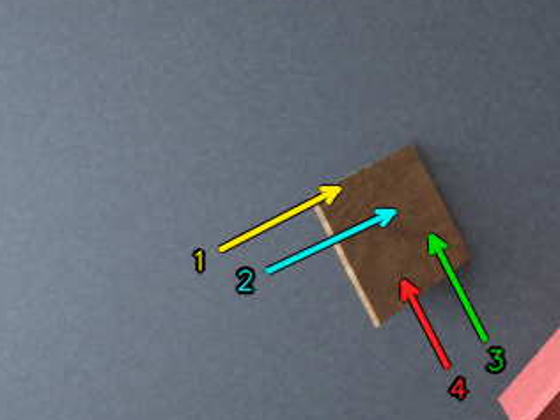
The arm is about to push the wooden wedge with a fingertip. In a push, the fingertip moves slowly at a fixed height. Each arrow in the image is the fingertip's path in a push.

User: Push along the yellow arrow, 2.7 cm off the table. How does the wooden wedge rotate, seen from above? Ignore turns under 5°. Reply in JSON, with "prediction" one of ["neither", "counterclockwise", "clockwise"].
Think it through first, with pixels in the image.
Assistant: The push goes from (221, 249) to (337, 189).
In the image, it goes mostly right.
The center of mass is at (379, 235).
The push's line passes above the center of mass.
Pushing right, above the center of mass, turns it clockwise.
Answer: {"prediction": "clockwise"}
